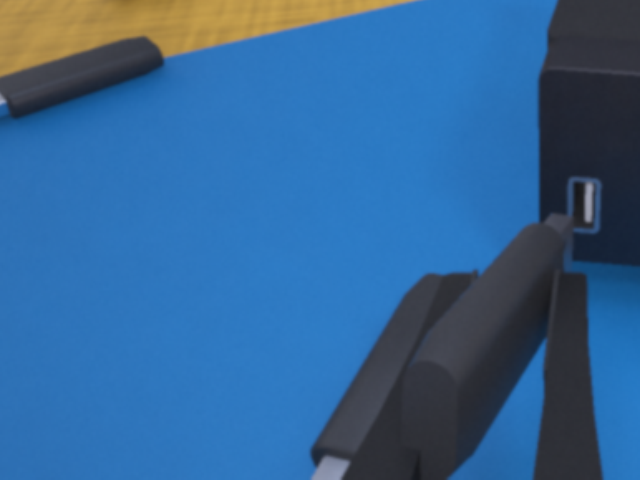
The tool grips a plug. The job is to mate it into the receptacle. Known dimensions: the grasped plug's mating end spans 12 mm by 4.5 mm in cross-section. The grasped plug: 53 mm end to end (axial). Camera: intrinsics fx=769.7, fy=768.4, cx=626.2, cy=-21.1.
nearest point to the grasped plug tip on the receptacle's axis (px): (575, 253)
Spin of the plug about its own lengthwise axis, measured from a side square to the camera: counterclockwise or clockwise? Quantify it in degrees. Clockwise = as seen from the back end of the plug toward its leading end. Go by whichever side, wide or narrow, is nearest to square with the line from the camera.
counterclockwise, 32°
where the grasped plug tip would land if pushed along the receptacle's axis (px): (571, 197)
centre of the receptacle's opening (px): (583, 205)
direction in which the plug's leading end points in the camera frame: [0.23, -0.08, 0.97]
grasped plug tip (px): (561, 244)
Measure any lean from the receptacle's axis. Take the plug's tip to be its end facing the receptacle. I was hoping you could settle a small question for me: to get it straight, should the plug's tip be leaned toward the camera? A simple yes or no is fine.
Yes
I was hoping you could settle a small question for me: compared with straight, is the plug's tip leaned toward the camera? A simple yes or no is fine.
No
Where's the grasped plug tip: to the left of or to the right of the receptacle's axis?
left
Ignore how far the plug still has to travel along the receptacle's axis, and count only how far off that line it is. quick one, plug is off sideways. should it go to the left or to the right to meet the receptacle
to the right
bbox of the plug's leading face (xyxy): [549, 212, 574, 276]
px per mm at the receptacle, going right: 4.8
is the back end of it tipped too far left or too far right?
left
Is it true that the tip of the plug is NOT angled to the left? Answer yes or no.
yes
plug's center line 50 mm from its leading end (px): (439, 408)
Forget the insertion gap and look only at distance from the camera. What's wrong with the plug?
Too close to the camera.
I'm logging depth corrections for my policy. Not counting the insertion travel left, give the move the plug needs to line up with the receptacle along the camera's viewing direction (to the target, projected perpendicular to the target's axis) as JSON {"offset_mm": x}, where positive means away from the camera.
{"offset_mm": 1.6}
